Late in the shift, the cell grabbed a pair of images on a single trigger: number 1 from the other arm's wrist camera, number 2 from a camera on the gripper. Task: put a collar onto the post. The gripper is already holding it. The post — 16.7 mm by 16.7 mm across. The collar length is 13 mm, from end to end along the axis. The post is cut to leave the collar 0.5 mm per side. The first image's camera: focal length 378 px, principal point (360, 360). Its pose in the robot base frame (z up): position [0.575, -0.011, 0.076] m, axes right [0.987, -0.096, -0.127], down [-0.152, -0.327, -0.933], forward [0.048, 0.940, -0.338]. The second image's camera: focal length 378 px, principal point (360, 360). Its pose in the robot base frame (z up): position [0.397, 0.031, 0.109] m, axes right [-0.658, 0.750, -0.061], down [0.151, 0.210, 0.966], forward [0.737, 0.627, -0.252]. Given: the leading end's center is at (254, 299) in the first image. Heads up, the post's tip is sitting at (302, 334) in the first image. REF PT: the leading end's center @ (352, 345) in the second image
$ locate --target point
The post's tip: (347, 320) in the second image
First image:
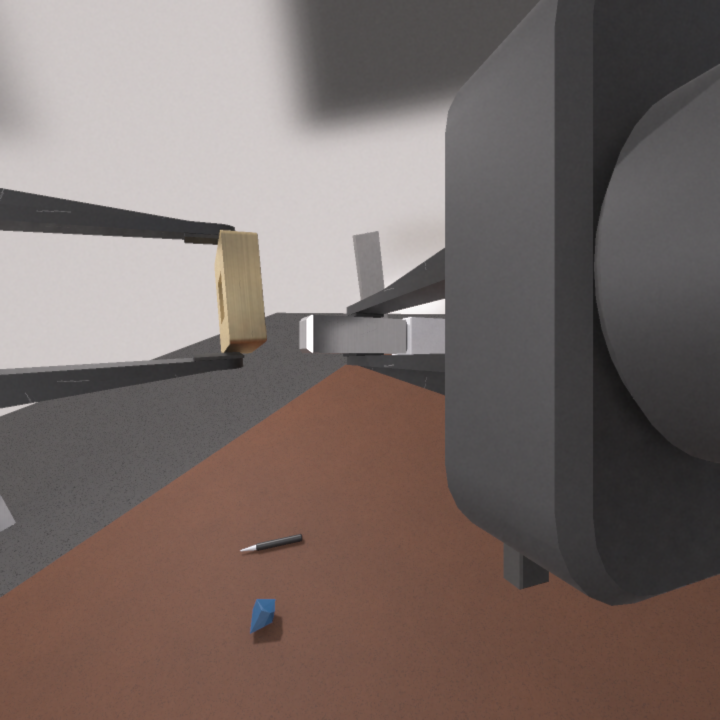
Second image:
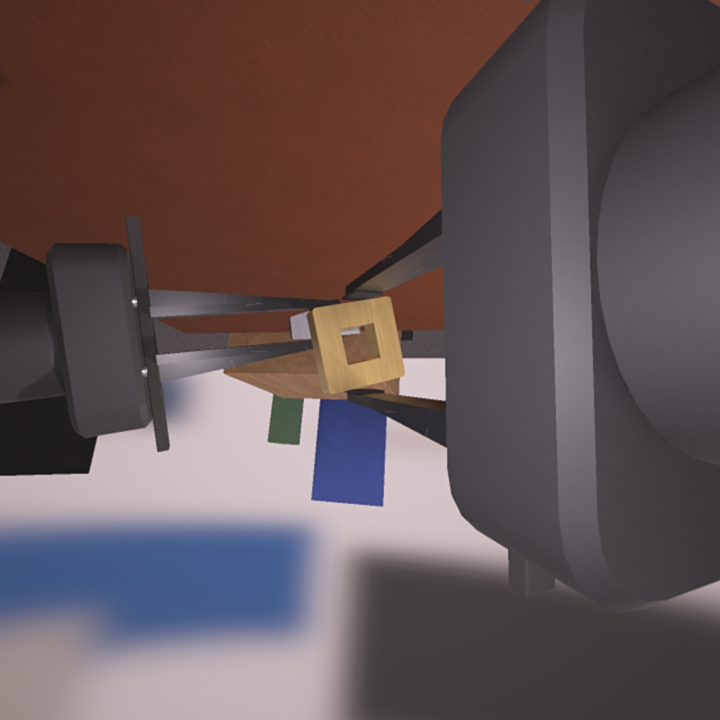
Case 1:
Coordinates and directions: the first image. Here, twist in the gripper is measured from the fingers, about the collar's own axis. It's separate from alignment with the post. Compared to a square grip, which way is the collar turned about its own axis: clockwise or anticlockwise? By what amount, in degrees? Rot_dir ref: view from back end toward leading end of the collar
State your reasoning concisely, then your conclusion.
Across its leading end, its midline runs from (249, 250) to (258, 348)
Square in the fingers, that would run from (251, 248) to (256, 348)
So it's rolled about 11° anticlockwise
So: Anticlockwise, 11 degrees
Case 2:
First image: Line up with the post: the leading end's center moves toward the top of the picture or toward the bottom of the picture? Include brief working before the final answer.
Leading end at (254, 299), post at (302, 334)
Gap along the axis ≈ 22.8 mm
Pushed straight on, it lands at (307, 302)
Its miss has a component of 32.4 px toward the top of the picture
Scale that way ≈ 2.24 px/mm
Offset = 32.4 / 2.24 = 14.5 mm
So: Down
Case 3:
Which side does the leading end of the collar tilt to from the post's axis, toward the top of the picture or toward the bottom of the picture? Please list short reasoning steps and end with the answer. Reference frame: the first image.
Leading end at (254, 299)
10 mm back along its center line: (228, 299)
If it were straight, that would be at (228, 297)
The difference has a component of 1.7 px toward the bottom of the picture
At about 2.5 px/mm, that's 1.7 / 2.5 = 0.7 mm
Its back end leans asin(0.7 / 10) = 4° that way, so its leading end points toward the top of the picture
So: Up
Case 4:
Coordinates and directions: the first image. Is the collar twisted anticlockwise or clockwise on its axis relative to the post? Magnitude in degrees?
Anticlockwise, 5 degrees
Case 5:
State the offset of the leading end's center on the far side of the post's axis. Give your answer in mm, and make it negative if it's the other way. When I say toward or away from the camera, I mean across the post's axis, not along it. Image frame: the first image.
-5.1
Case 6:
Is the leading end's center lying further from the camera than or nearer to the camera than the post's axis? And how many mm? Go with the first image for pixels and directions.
Nearer, 5.1 mm
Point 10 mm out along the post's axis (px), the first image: (281, 334)
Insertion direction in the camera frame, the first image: [0.91, 0.00, 0.41]
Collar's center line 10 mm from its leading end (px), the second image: (358, 344)
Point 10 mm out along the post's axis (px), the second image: (353, 319)
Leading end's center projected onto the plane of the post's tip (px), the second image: (338, 344)
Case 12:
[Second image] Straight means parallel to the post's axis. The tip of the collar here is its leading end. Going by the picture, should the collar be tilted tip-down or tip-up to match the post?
tip-up
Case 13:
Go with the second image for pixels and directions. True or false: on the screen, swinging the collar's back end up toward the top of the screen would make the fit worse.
True
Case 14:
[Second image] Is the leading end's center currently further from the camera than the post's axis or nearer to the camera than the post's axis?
Nearer
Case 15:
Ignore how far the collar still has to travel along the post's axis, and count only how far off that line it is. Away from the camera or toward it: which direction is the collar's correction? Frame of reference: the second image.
Away from the camera.
